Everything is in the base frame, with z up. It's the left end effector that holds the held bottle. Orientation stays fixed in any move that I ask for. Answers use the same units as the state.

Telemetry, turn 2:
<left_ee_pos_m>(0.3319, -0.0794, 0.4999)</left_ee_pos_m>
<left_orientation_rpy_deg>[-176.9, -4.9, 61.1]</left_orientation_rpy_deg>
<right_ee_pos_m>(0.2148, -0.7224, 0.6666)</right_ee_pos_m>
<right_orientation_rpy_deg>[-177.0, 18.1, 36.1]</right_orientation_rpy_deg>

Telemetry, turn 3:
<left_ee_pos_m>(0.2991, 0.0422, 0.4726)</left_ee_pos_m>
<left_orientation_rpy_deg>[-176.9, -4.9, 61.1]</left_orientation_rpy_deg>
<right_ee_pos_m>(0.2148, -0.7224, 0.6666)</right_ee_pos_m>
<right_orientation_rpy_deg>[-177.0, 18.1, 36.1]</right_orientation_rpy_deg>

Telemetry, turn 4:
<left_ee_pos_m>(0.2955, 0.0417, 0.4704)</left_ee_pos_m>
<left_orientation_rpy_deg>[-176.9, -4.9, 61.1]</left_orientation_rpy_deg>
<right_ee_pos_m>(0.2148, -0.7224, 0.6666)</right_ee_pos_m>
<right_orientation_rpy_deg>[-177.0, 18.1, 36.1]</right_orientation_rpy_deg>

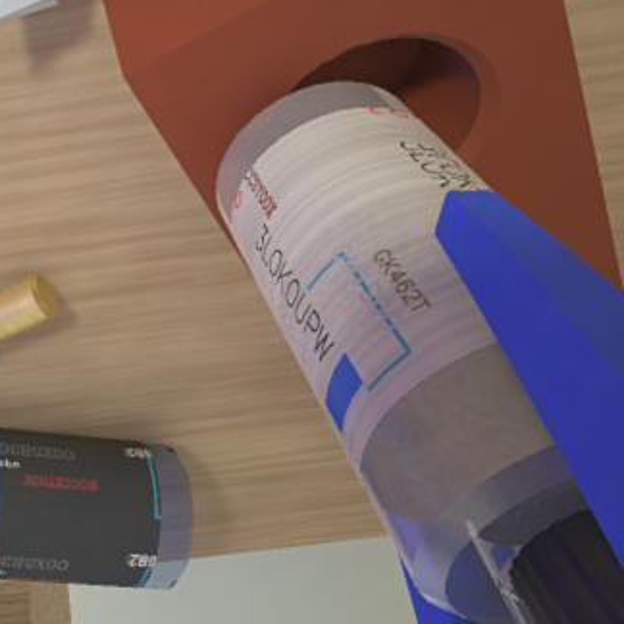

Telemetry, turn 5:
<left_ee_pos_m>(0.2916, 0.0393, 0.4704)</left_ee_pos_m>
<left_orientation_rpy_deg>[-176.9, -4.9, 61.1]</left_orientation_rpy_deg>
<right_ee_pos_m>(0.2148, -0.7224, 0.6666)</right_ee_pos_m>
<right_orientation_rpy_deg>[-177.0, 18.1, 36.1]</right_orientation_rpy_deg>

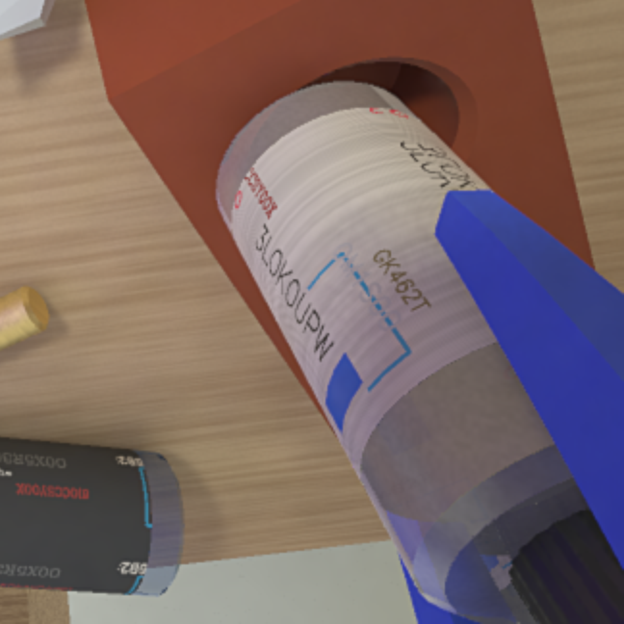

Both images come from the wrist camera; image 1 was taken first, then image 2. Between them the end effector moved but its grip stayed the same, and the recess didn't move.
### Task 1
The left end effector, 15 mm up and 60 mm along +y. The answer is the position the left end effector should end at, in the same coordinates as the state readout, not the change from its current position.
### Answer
(0.2916, 0.0993, 0.4854)
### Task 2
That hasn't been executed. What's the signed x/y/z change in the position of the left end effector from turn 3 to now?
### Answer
(-0.0075, -0.0029, -0.0022)
